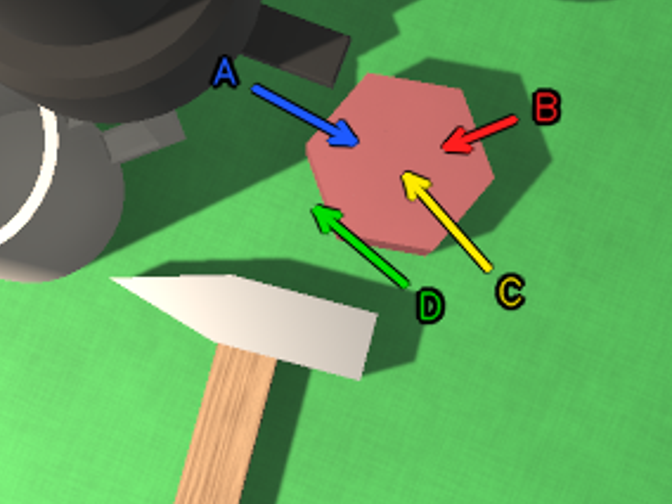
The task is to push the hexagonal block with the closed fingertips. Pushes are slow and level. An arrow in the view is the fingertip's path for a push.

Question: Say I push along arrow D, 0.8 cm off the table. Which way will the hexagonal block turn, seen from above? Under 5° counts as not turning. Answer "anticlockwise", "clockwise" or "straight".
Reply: clockwise
